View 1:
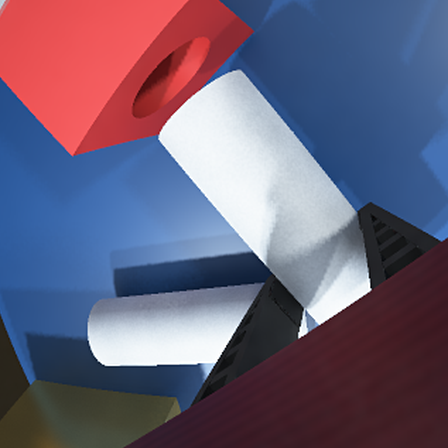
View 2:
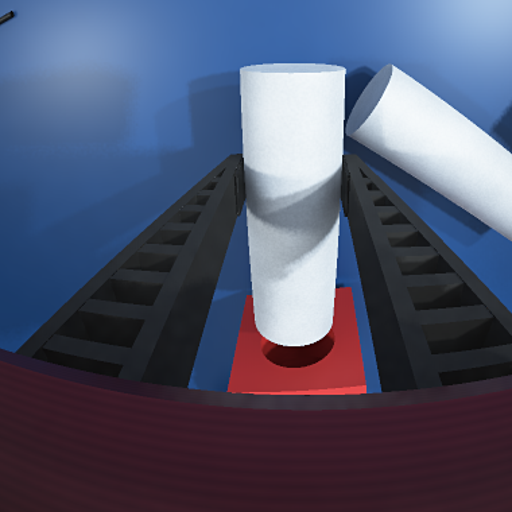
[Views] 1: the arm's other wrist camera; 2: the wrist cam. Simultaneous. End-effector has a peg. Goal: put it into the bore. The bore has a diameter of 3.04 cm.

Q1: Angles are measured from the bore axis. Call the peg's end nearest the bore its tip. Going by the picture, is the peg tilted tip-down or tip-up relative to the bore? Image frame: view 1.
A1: tip-up
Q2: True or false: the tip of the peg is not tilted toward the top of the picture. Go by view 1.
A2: False
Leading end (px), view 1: (200, 105)
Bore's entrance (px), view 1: (171, 78)
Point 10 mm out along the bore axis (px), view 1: (195, 100)
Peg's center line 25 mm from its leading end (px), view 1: (256, 172)
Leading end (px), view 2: (293, 318)
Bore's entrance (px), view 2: (297, 340)
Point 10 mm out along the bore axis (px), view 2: (294, 322)
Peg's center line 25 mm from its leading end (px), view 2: (293, 266)
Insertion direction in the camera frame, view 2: [0.12, 0.93, 0.35]
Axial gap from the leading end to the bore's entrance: 12.4 mm
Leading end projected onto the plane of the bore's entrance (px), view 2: (297, 340)
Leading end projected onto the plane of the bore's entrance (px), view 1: (171, 78)
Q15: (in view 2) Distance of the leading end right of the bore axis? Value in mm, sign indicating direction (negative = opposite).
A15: 0.1
